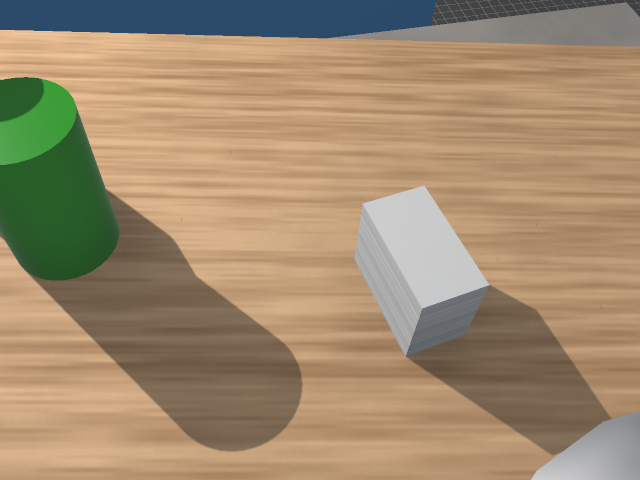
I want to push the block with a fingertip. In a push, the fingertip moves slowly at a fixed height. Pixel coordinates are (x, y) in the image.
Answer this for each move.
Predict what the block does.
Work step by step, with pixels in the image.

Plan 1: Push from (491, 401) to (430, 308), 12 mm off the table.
Center of mass: (415, 270)
The line of the push goes through the center of mass.
That leaves almost no lever to turn it.
Answer: It slides along with almost no turn.
